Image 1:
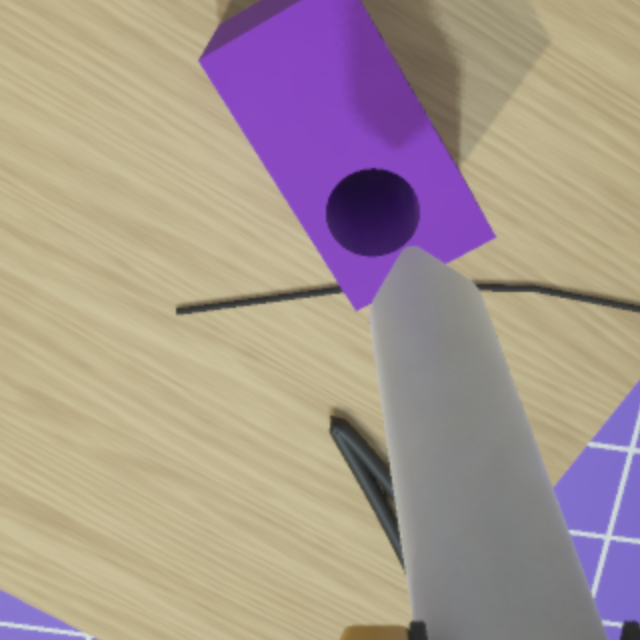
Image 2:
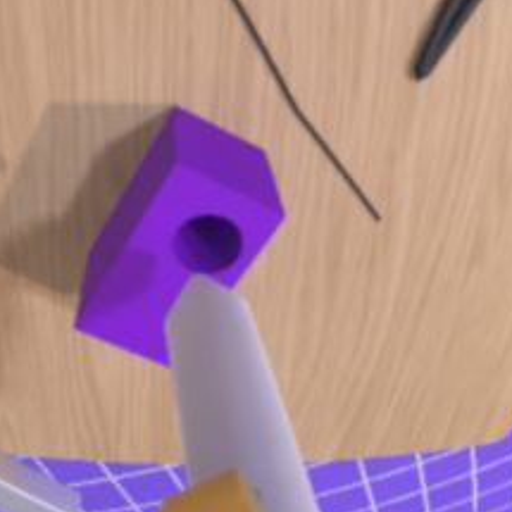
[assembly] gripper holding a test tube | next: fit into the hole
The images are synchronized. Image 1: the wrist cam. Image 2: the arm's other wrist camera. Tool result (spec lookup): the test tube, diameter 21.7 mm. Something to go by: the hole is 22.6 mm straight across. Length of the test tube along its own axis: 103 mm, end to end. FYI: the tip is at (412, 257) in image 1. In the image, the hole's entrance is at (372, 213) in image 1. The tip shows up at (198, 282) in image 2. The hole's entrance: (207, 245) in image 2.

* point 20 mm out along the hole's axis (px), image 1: (380, 250)

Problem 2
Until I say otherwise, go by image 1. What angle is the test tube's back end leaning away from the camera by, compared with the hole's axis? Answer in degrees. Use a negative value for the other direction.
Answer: 7

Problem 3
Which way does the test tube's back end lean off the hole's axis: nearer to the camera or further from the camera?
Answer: further

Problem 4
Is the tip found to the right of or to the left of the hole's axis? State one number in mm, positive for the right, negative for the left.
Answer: 6.1
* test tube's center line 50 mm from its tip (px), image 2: (229, 407)
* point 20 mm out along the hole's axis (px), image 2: (210, 283)
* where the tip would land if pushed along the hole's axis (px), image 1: (398, 209)
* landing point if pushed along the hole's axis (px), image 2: (195, 232)
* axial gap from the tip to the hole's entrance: 25.5 mm

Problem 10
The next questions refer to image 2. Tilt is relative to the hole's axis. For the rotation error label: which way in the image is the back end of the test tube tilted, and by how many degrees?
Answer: Right, 6°

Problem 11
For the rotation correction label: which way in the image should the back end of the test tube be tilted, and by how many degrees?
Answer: Left, 6°
